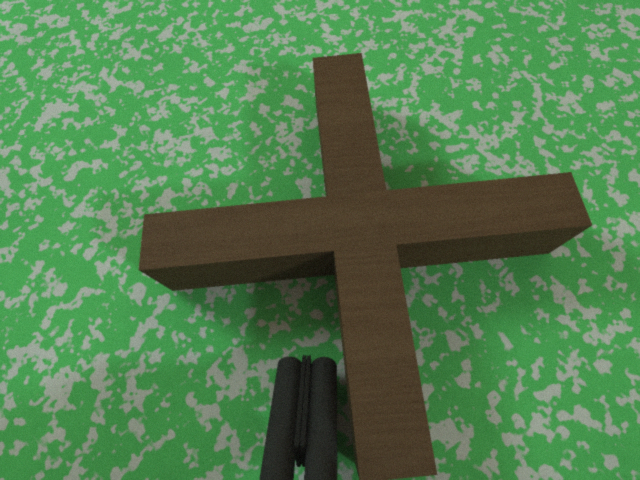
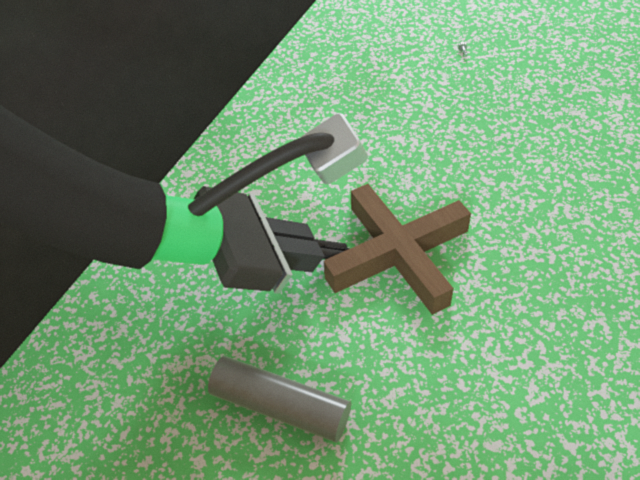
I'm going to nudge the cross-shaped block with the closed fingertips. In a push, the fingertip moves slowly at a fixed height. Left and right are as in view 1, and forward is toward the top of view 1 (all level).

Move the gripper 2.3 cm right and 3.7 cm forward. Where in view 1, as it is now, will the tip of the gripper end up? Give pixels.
(368, 264)

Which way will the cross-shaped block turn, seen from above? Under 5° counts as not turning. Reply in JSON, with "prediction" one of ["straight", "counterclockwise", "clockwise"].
{"prediction": "counterclockwise"}
